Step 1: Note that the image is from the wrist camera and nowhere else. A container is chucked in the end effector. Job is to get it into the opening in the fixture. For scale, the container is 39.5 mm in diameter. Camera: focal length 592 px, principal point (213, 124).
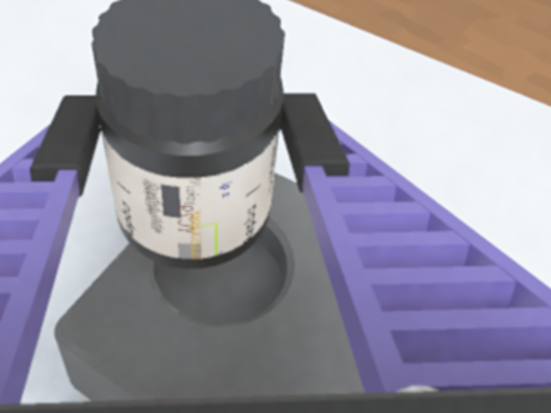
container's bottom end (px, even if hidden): (193, 206)
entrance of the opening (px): (220, 258)
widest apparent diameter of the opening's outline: 135 px
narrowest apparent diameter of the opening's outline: 114 px
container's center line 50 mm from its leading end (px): (189, 54)
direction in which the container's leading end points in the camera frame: [-0.01, 0.71, 0.71]
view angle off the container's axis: 37.2°
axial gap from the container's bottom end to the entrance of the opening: 35.5 mm
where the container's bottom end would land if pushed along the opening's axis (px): (194, 281)
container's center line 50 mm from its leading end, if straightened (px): (191, 48)
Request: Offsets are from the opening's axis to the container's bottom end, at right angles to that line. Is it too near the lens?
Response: Yes
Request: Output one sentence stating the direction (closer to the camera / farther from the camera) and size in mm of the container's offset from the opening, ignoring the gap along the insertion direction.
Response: The container is 8.6 mm closer to the camera.
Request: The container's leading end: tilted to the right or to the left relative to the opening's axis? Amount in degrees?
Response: right, 0.5°
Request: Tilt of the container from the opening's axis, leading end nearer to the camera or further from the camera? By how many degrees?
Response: further, 2.1°
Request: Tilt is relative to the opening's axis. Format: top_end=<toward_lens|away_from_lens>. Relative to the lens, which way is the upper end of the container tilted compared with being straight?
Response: top_end=toward_lens
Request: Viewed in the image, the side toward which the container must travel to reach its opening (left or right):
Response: Right
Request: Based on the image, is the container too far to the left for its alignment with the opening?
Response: Yes
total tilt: 2.2°
